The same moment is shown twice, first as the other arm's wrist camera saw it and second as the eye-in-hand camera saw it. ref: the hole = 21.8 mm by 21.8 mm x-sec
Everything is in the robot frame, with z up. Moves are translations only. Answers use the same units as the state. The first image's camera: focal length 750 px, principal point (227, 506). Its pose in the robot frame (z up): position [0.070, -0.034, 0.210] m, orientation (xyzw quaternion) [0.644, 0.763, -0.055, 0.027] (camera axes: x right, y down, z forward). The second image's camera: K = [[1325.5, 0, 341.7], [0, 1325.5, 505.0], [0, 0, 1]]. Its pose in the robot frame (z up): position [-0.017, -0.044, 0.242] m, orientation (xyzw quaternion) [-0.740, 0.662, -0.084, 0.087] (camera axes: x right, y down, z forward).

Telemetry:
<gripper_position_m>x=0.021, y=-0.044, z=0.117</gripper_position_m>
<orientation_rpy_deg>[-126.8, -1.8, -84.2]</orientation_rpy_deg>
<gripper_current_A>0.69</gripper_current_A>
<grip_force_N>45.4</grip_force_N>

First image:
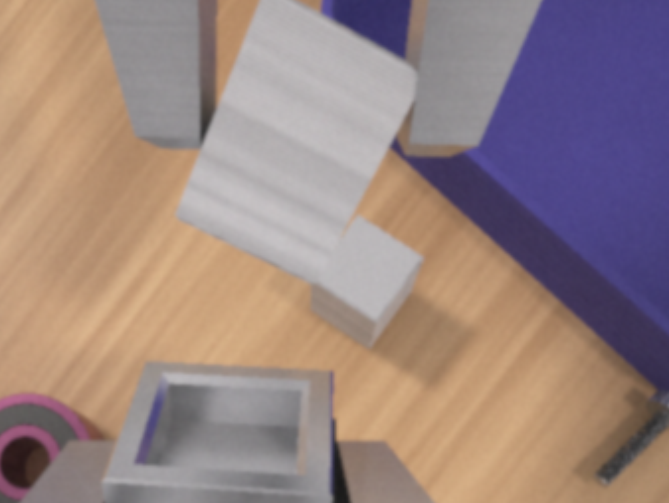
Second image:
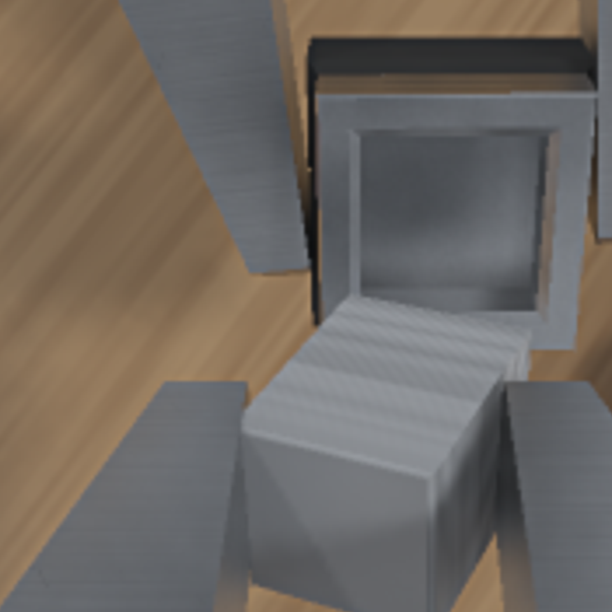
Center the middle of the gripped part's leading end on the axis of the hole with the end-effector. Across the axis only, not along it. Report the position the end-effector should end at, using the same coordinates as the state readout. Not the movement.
x=0.027, y=-0.045, z=0.123
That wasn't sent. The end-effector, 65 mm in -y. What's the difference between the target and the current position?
x=0.000, y=-0.065, z=0.000
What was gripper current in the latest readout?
0.69 A
